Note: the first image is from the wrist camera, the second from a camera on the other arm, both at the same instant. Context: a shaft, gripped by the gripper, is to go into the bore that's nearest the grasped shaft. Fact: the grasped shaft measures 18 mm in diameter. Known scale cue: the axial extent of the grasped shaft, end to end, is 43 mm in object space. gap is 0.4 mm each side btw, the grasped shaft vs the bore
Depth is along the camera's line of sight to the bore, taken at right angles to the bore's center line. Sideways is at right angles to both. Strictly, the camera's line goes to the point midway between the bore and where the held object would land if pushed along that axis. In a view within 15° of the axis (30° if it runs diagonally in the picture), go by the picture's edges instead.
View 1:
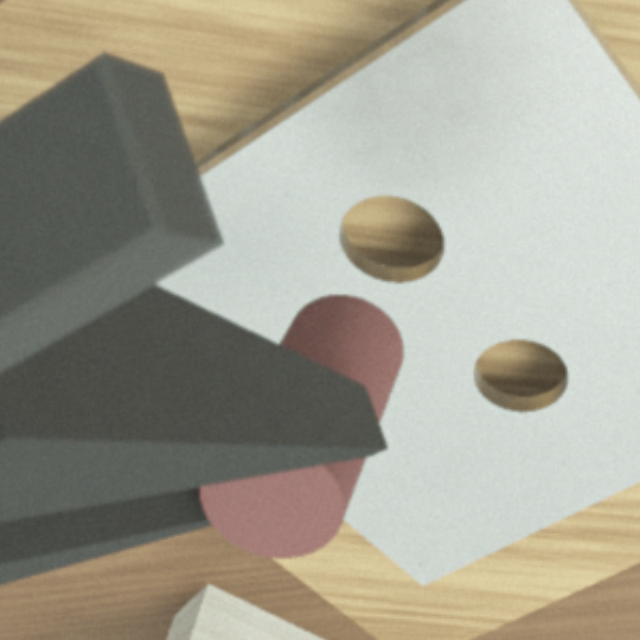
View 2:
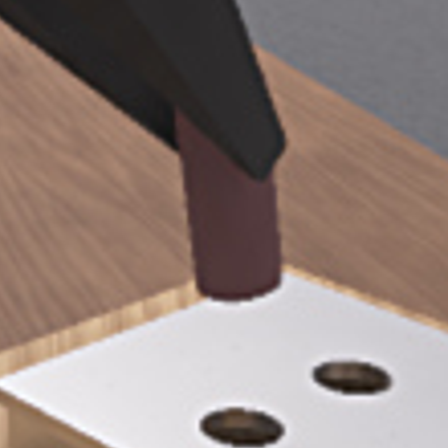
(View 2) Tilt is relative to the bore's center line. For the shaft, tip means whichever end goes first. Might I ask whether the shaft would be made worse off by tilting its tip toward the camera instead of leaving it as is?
No
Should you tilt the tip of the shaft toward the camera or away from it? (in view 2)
toward
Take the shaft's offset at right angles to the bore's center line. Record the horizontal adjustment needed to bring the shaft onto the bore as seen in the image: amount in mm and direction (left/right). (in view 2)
3.3 mm right
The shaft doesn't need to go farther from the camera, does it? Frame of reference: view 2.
Yes, it does.
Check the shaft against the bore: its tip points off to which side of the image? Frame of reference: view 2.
Right
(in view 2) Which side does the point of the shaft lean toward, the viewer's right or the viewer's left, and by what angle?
The viewer's right, 10°
